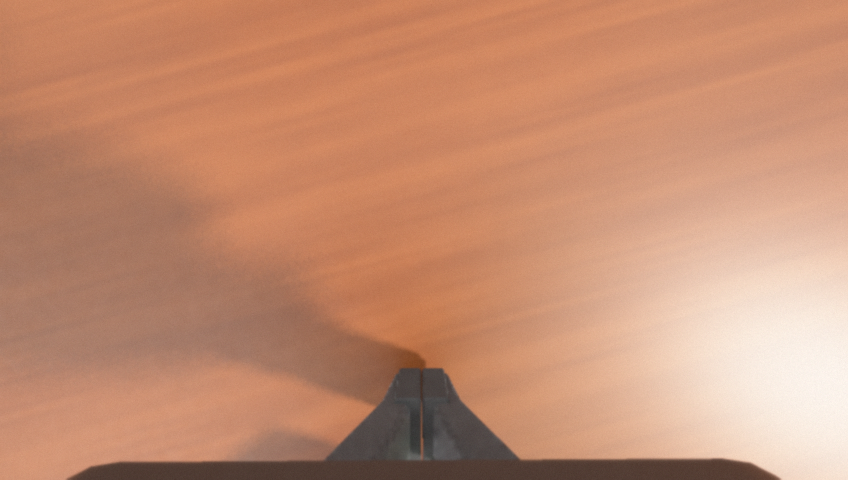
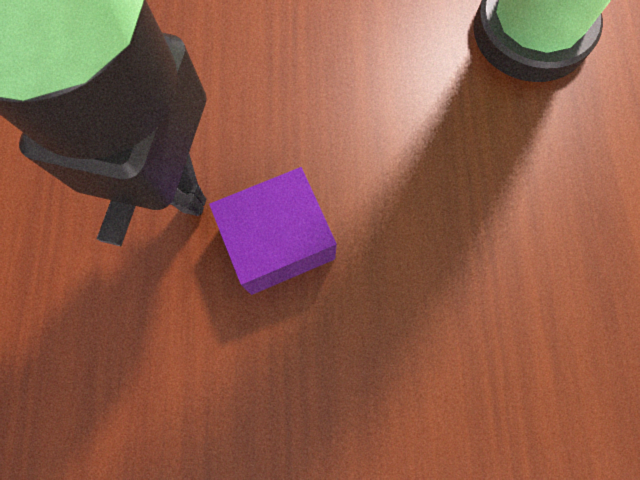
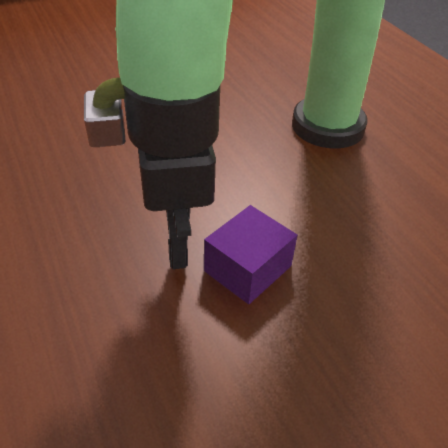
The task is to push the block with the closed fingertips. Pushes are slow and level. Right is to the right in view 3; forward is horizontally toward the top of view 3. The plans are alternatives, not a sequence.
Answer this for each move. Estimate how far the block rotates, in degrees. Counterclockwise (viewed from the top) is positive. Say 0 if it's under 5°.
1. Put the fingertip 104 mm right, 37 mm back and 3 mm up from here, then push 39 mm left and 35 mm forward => 0
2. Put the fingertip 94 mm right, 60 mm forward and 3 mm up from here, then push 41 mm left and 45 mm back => 31
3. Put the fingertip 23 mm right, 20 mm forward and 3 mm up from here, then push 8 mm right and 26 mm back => 27
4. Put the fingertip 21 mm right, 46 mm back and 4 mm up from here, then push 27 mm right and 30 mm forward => 0
